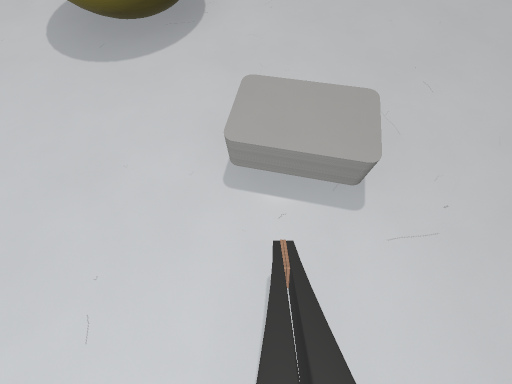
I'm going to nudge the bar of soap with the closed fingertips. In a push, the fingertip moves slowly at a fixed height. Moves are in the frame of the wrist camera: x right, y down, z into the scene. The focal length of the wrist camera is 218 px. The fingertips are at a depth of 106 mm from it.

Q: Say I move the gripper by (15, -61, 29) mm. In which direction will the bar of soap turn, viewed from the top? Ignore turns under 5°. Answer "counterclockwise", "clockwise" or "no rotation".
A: no rotation

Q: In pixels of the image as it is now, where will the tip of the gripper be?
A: (301, 137)

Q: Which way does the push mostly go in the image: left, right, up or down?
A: up

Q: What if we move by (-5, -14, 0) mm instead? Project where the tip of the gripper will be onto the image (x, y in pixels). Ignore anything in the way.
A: (272, 219)

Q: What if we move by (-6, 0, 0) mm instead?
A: (270, 248)

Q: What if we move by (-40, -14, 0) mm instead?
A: (199, 220)

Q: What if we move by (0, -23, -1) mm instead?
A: (282, 200)
